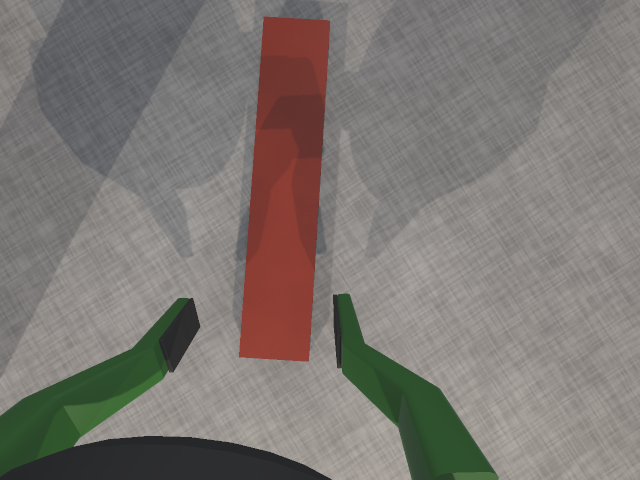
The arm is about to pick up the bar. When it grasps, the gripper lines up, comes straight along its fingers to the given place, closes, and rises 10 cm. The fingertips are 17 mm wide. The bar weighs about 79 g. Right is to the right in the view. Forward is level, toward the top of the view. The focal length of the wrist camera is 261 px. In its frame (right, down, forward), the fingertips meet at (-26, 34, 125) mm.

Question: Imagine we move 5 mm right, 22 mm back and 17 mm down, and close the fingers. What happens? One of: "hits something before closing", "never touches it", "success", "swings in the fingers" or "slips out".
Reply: success
